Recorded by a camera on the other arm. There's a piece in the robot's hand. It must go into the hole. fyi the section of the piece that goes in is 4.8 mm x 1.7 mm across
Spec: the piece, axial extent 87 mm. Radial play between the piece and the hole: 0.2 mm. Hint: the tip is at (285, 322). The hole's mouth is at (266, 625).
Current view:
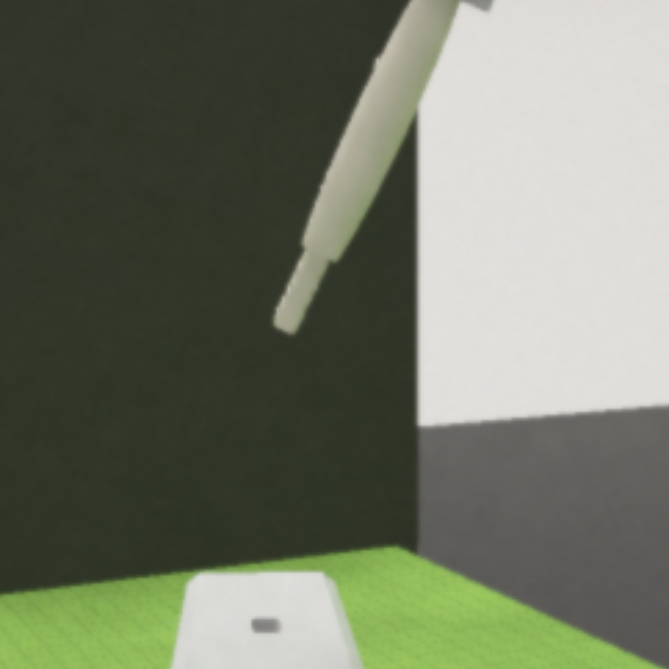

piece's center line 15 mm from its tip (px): (376, 129)
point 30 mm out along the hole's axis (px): (265, 206)
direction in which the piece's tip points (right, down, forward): [-0.41, 0.86, 0.29]
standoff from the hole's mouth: 22 mm
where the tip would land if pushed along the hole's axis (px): (285, 624)
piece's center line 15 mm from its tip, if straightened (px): (285, 109)
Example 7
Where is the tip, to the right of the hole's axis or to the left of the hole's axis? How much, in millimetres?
1 mm right
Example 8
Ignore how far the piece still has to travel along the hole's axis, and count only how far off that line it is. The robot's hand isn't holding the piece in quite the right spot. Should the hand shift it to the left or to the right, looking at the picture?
It should shift it to the left.
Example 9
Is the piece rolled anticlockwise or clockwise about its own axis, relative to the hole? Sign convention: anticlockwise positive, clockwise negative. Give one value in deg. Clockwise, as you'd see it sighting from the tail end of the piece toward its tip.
-3
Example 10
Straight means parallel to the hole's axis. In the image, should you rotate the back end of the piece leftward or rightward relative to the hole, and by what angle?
Leftward, 24°
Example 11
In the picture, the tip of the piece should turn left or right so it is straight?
right
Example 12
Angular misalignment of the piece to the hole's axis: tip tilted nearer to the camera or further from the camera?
further
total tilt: 28°
